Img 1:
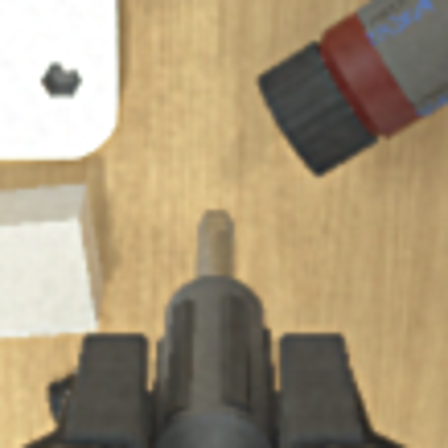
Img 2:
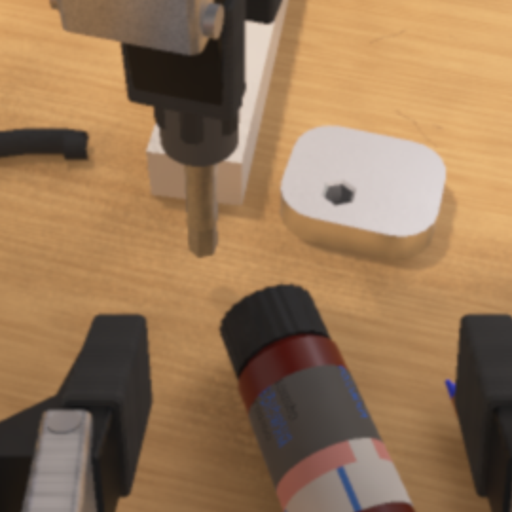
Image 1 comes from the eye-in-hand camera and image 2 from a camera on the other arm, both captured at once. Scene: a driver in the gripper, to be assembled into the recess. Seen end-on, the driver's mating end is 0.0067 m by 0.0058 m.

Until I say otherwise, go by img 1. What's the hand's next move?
Shift the driver 31 mm left and 21 mm to the near side. Then guide it straight in.
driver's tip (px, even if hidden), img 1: [216, 223]
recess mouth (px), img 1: [61, 81]
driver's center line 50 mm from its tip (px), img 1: [214, 370]
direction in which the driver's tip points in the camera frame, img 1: [0.01, -0.37, 0.93]
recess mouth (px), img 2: [339, 192]
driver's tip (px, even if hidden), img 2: [203, 247]
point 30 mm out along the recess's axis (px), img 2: [348, 102]
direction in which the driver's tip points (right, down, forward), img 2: [-0.06, 0.68, 0.74]
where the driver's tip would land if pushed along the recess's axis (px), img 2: [203, 257]
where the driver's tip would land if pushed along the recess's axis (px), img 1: [216, 214]
